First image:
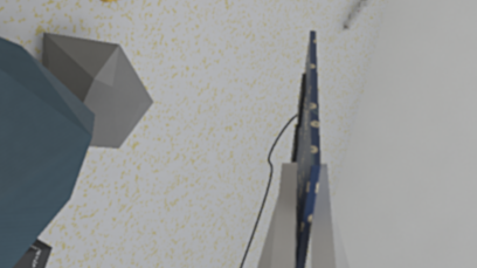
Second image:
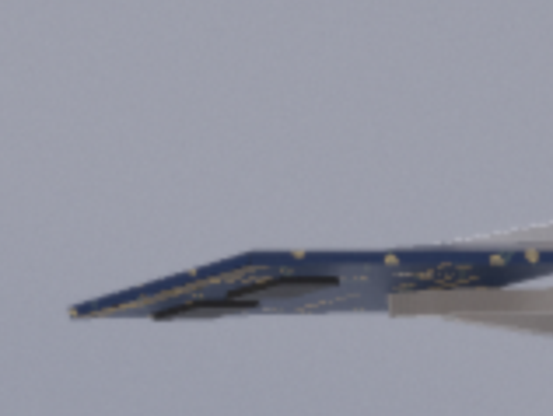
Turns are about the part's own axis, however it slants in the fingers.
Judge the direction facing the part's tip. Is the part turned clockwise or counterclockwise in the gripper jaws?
counterclockwise
